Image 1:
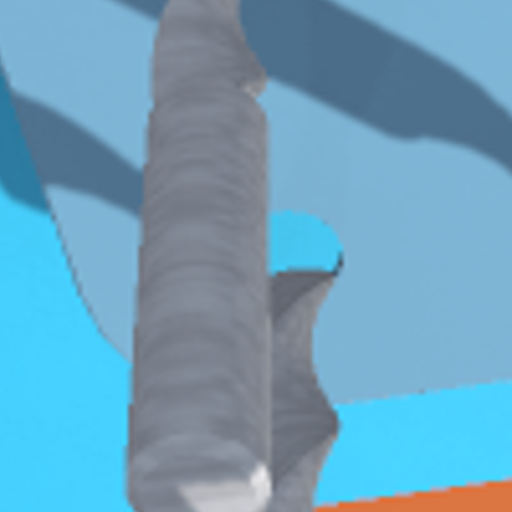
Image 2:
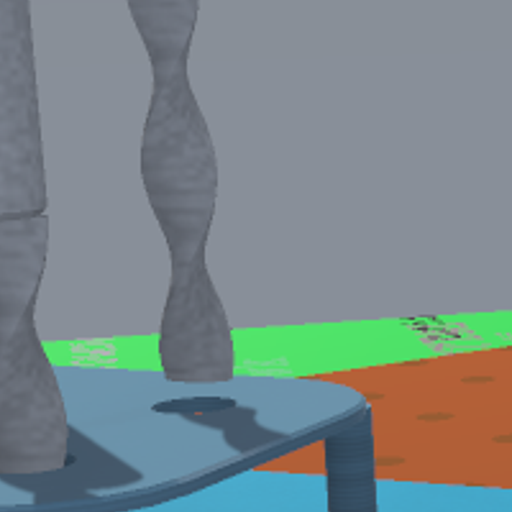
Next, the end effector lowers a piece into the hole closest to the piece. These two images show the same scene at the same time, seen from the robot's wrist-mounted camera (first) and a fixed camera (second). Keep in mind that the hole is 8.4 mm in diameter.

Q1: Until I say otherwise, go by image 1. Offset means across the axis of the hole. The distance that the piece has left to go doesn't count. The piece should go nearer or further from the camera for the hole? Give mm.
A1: Nearer, 1.0 mm.
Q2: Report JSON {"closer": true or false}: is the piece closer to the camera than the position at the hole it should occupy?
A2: {"closer": false}
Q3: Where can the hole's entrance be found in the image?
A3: (288, 256)
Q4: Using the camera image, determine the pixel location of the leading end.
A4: (289, 287)
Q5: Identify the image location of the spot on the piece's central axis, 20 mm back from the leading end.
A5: (290, 458)
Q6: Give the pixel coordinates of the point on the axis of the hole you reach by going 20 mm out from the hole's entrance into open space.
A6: (291, 431)
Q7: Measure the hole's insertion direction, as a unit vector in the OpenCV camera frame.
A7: [-0.06, -0.77, 0.64]
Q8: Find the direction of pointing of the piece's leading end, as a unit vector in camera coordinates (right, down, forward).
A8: [-0.05, -0.75, 0.66]
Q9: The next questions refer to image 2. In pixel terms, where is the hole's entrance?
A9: (194, 405)
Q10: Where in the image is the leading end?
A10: (199, 378)
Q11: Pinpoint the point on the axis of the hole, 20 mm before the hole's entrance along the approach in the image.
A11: (178, 202)
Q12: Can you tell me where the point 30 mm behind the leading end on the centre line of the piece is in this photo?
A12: (169, 72)
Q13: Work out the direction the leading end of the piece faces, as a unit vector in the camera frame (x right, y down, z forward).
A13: [0.04, 0.96, 0.27]
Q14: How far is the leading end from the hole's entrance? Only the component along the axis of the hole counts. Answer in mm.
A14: 2.5 mm
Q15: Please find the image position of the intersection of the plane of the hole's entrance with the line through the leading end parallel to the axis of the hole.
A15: (201, 403)
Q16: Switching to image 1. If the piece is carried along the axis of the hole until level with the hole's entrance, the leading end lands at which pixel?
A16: (289, 267)
